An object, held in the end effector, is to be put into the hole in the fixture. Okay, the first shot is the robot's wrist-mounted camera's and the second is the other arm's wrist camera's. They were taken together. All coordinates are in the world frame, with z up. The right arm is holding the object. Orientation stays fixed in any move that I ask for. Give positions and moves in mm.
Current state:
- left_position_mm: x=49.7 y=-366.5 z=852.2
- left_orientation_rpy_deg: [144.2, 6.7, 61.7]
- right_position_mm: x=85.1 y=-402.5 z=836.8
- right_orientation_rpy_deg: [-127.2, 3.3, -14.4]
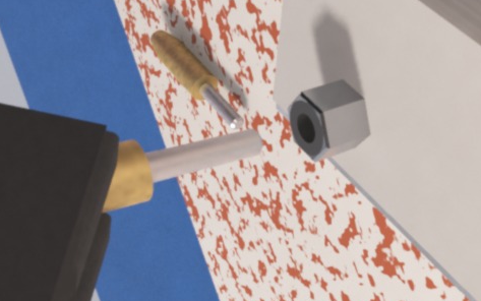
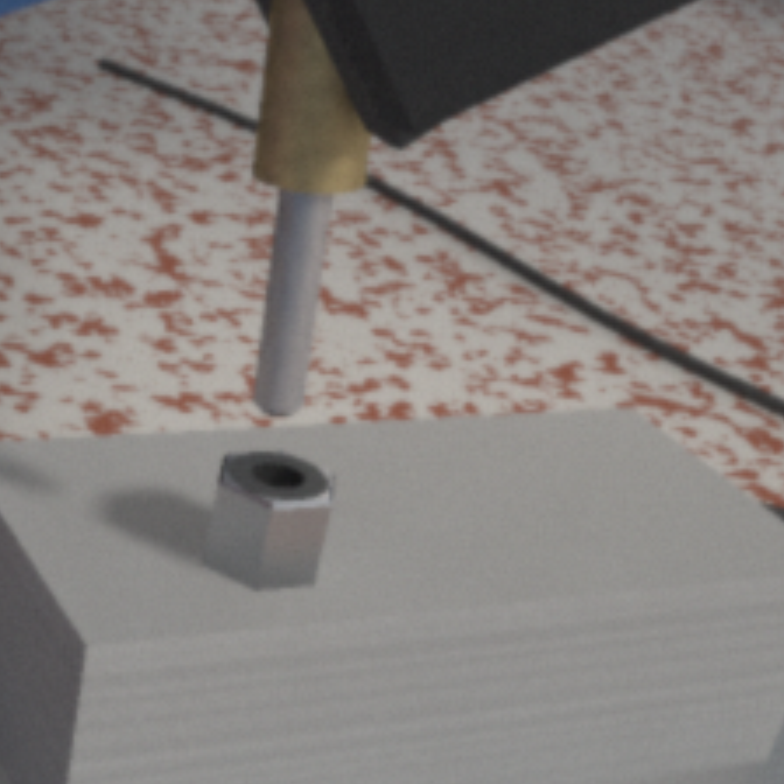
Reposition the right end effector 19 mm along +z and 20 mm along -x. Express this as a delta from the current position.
x=-20.0 y=0.0 z=19.0
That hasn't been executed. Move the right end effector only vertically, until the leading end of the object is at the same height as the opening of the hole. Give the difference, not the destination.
x=0.0 y=0.0 z=-6.8
